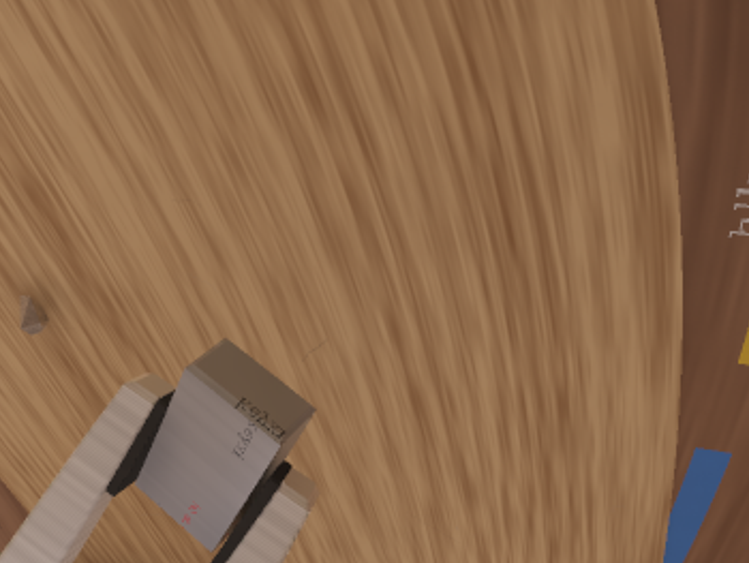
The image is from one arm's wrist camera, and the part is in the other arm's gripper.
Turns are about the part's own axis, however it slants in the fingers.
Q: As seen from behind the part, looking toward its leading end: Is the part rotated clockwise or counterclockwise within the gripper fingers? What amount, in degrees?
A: 7° counterclockwise

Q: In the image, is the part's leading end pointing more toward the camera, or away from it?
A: toward

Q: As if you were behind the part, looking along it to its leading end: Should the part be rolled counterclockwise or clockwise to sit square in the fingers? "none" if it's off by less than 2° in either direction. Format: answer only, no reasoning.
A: clockwise

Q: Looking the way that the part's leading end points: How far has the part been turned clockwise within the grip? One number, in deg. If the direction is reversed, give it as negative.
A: -7
